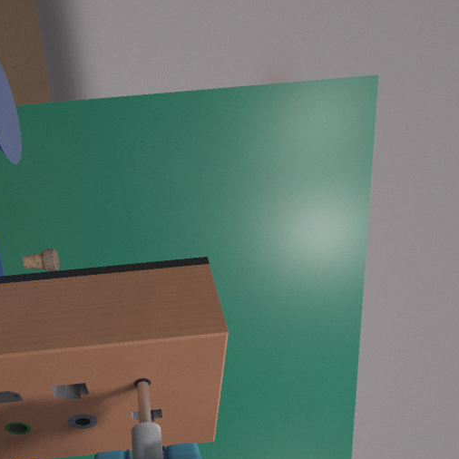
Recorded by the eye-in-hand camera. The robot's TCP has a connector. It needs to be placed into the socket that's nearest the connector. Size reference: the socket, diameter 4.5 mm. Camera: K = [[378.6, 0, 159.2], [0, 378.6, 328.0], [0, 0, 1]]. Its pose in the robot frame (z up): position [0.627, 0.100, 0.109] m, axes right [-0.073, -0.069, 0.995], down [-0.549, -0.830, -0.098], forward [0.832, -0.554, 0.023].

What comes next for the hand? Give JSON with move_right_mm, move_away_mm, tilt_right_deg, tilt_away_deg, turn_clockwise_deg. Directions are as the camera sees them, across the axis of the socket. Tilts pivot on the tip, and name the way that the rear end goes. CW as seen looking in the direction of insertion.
{"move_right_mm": -0.1, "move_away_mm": 0.1, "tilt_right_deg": 0, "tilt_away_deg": 0, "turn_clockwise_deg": 0}
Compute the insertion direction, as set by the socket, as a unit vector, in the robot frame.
[0.97, 0.24, 0.00]
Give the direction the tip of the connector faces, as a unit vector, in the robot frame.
[0.97, 0.24, 0.00]
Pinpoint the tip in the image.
(142, 383)
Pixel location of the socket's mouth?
(142, 383)
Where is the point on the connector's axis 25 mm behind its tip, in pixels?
(147, 450)
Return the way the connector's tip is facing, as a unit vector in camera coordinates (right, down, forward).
[-0.09, -0.74, 0.67]
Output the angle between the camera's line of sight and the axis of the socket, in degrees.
55.7°
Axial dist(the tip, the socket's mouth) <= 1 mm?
yes
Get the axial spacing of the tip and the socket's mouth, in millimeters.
0 mm
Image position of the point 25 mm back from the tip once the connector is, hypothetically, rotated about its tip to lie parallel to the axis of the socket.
(147, 450)
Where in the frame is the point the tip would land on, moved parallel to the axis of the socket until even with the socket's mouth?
(142, 382)
